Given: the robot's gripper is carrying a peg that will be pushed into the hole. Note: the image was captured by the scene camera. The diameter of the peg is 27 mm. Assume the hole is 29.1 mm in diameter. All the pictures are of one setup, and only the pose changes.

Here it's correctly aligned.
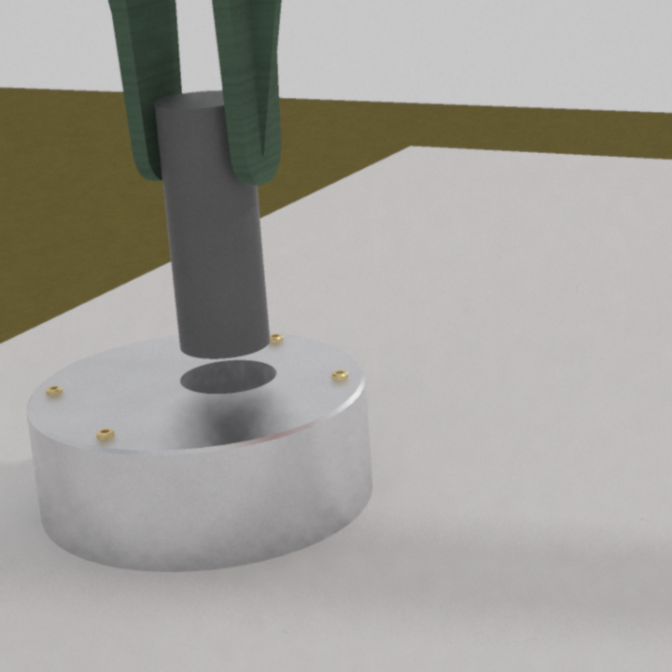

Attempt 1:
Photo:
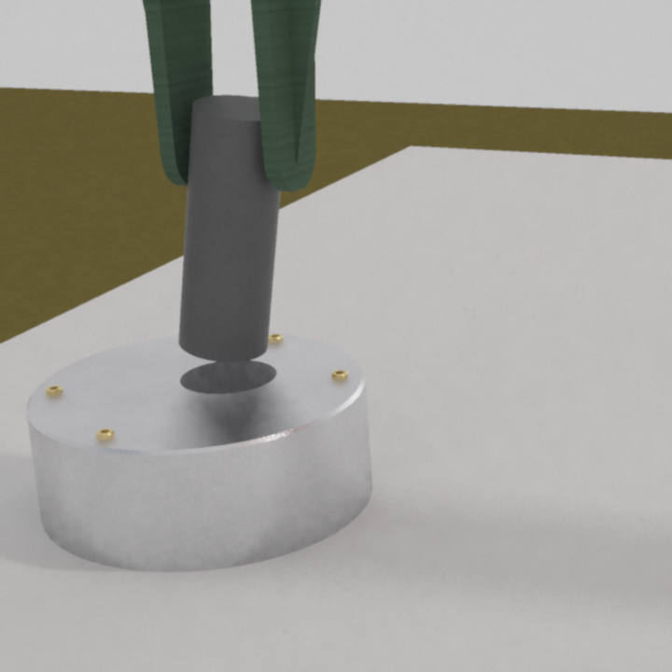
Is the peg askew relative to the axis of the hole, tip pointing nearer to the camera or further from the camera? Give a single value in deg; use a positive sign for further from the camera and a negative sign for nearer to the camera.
5
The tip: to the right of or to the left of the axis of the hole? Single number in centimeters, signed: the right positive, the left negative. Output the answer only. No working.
-0.1
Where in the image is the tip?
(223,343)
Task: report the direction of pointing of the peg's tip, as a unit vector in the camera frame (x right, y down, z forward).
[-0.09, 0.92, 0.39]
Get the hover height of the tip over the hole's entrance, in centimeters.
0.8

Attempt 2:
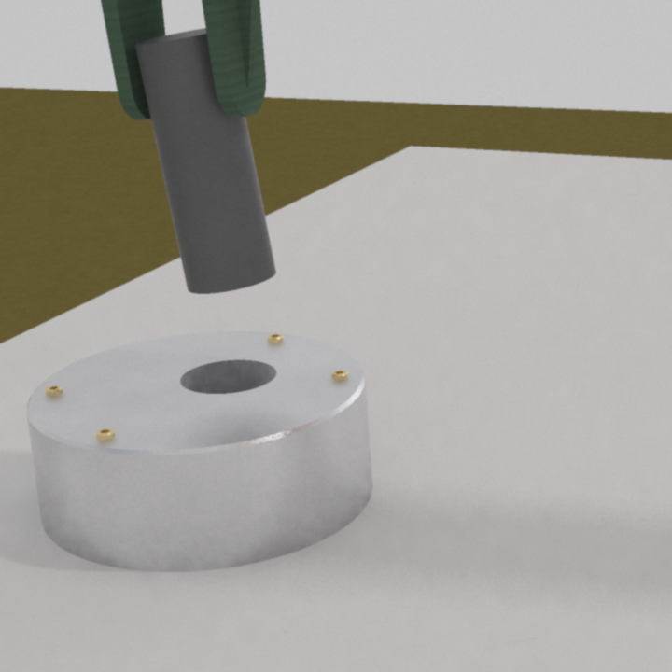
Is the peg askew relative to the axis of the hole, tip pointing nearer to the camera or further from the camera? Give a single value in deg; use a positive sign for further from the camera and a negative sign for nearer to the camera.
-4
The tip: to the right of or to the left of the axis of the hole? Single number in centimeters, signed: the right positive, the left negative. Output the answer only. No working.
0.4
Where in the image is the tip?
(232,280)
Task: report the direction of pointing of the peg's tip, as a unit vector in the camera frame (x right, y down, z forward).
[0.18, 0.95, 0.26]
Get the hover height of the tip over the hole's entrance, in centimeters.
2.8

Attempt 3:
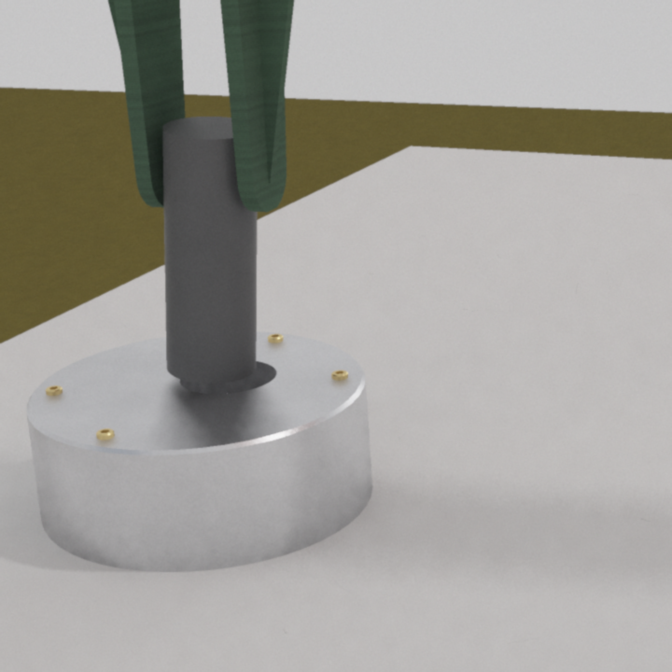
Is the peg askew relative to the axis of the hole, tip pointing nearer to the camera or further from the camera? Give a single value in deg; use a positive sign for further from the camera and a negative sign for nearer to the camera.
3
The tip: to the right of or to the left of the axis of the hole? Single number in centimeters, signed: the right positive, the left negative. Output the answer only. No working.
-0.5
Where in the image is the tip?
(211,366)
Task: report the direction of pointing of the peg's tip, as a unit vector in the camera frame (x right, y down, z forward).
[-0.02, 0.93, 0.36]
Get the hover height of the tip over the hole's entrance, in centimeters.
0.3

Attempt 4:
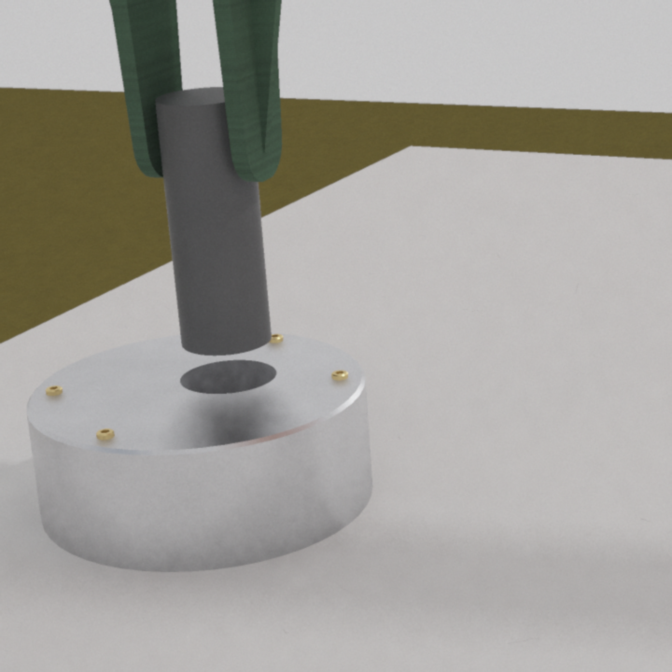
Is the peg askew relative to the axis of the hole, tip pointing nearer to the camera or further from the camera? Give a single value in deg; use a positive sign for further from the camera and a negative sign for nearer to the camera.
0
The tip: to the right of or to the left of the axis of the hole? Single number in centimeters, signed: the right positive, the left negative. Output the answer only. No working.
0.1
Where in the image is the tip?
(226,340)
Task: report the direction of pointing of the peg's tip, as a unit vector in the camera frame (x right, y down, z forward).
[0.07, 0.94, 0.33]
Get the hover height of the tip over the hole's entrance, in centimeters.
1.1

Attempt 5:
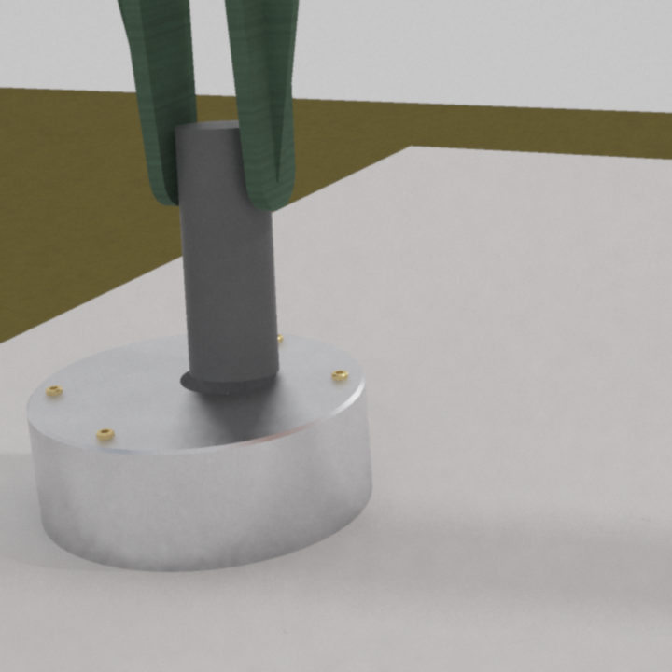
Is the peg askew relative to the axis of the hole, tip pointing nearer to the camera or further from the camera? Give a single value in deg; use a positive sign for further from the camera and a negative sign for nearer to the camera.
-6
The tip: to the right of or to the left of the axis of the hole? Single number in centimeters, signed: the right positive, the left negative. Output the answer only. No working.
0.2
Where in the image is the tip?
(234,371)
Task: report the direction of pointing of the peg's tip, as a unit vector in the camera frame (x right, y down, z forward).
[0.04, 0.98, 0.21]
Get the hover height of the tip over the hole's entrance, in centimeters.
0.2

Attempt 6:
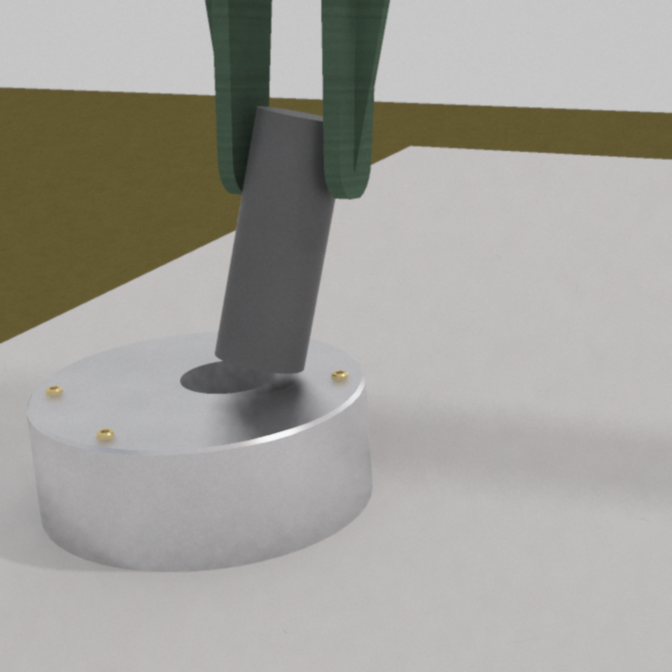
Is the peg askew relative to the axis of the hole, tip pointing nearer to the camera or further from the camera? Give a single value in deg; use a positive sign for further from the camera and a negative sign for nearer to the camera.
-7
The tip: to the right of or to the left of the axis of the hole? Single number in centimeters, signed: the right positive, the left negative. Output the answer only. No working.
1.0
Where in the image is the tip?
(259,361)
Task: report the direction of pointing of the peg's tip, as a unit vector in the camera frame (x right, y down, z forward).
[-0.18, 0.97, 0.19]
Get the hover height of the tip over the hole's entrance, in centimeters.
0.6

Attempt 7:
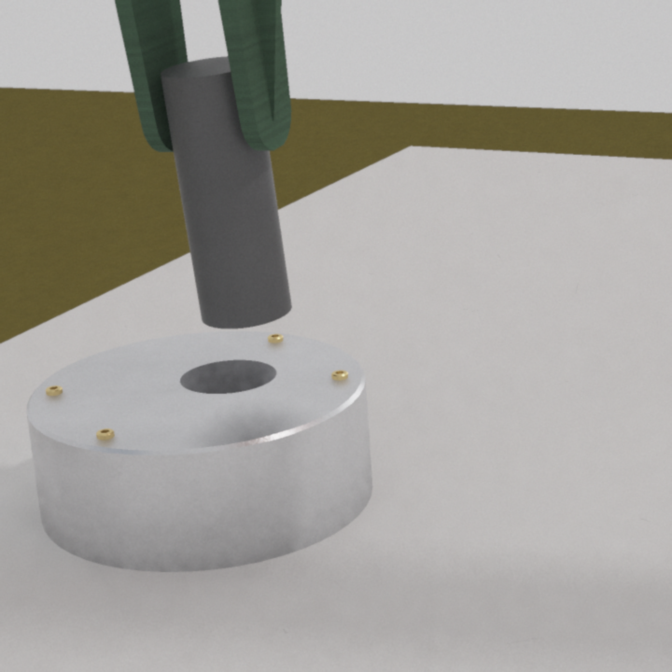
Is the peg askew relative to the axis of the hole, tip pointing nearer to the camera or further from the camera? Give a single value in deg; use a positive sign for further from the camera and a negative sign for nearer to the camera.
1
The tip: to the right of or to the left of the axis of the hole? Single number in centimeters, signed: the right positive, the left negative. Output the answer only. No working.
0.7
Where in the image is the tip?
(246,312)
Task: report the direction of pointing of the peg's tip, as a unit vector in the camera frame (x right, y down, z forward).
[0.13, 0.93, 0.35]
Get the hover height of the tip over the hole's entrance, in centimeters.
2.0
